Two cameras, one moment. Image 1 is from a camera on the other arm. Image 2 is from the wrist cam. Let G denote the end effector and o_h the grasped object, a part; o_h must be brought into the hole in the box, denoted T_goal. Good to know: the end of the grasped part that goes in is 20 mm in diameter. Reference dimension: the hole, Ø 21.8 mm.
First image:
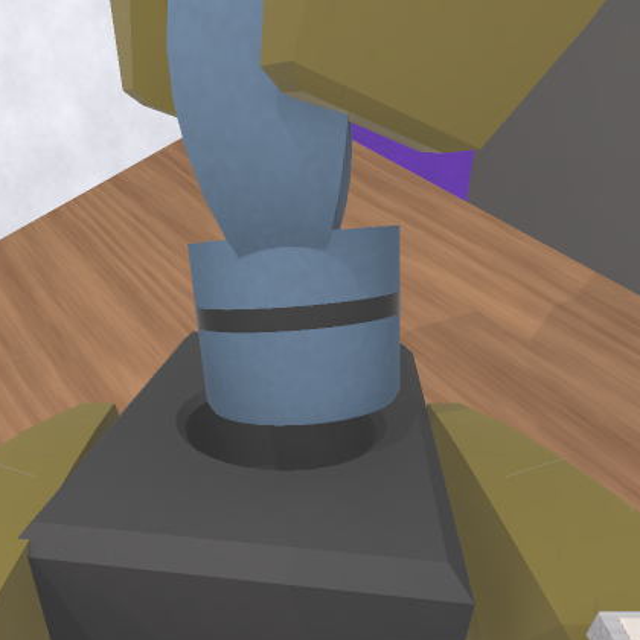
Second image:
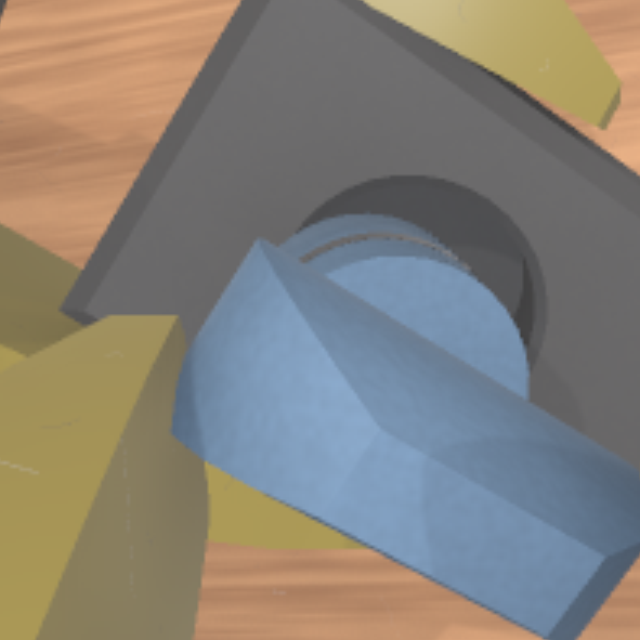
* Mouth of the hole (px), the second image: (409,314)
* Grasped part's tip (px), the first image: (302,397)
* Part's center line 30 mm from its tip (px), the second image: (433,471)
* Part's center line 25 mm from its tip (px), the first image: (285,126)
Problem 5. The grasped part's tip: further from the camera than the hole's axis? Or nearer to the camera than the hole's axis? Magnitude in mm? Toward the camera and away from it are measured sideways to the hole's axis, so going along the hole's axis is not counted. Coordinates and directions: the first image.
Nearer, 3.4 mm
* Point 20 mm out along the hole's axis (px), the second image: (407,395)
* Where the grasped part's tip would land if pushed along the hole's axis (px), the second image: (362,318)
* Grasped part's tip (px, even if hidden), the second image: (360,331)
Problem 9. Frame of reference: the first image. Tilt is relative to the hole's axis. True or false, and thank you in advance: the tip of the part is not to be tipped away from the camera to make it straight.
False
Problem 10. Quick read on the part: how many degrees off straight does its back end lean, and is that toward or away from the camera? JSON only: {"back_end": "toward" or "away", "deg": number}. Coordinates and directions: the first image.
{"back_end": "away", "deg": 9.3}
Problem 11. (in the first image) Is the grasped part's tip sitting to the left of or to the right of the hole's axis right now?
Right
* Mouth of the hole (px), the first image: (280,416)
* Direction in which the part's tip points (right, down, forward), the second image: [-0.21, -0.37, 0.90]
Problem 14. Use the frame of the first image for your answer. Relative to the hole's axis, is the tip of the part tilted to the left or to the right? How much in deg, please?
Right, 6.1°
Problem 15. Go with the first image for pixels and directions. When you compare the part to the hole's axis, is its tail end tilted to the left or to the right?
Left
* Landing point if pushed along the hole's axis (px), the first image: (301,430)
